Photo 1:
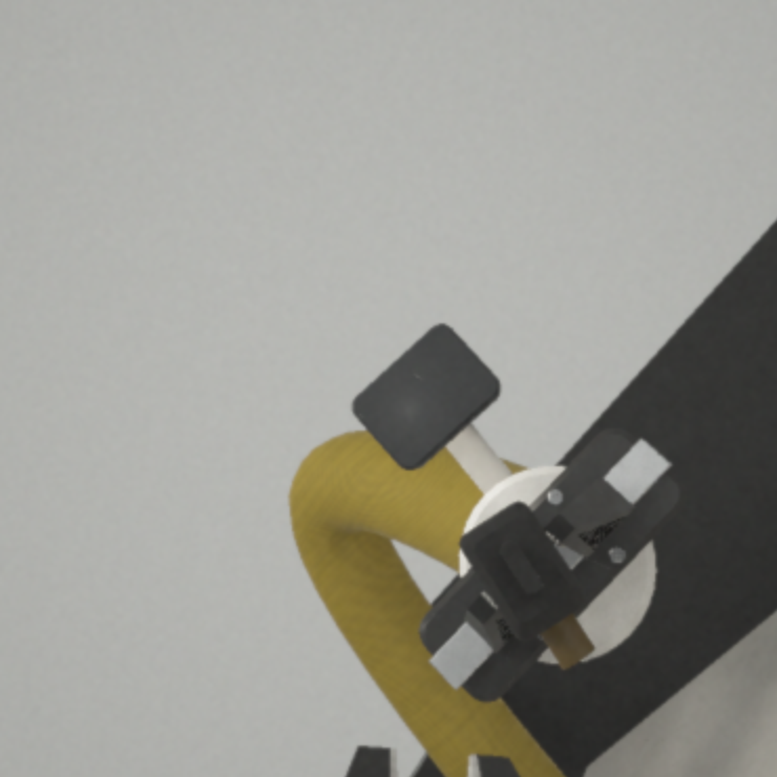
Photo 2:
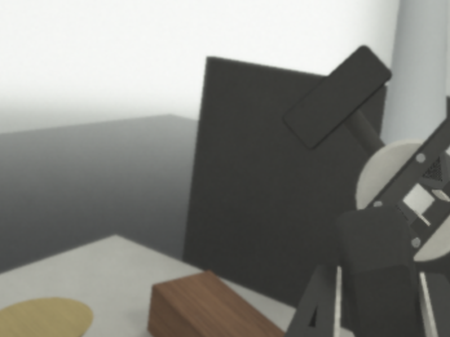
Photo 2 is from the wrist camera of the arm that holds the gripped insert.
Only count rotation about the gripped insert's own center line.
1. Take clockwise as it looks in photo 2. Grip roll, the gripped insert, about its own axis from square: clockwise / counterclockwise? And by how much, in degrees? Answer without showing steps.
Counterclockwise, 13°
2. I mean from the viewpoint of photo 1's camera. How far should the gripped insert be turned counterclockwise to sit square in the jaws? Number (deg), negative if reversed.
13
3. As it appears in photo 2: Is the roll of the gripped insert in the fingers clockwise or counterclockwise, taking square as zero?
Counterclockwise
